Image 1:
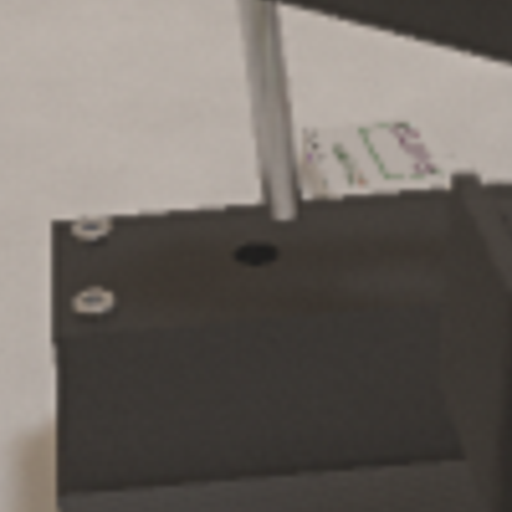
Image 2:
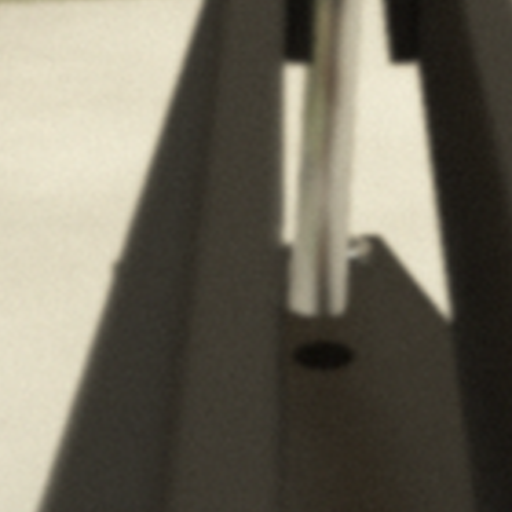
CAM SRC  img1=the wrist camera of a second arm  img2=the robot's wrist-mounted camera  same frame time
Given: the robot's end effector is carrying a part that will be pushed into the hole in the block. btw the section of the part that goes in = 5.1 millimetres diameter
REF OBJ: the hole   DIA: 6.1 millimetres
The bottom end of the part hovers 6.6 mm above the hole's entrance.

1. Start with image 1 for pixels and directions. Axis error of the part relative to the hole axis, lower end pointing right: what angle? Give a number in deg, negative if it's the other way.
4.2
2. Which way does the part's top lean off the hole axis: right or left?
Left
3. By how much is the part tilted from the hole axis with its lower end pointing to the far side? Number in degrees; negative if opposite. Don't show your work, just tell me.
-4.3
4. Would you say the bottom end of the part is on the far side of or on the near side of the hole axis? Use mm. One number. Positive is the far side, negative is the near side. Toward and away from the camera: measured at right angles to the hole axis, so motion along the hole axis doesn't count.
-1.4
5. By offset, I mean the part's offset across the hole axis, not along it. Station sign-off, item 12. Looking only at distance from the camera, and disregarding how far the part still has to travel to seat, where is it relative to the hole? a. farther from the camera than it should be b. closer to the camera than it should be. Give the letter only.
b
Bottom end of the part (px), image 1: (284, 213)
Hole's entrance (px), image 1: (256, 254)
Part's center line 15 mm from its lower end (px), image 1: (270, 104)
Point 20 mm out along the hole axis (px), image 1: (249, 115)
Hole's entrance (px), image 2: (323, 355)
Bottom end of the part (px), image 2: (316, 308)
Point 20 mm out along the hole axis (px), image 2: (323, 152)
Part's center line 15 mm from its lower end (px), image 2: (326, 147)
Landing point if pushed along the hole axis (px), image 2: (316, 375)
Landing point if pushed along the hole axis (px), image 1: (286, 257)
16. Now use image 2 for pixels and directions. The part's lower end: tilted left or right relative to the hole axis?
Left
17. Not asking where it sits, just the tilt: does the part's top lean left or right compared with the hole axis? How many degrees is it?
3.4° right
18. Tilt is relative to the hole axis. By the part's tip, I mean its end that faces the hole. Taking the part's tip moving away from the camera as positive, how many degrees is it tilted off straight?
-4.9°
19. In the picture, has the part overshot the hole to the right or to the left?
It has overshot to the left.
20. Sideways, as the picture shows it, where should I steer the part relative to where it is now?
Further right
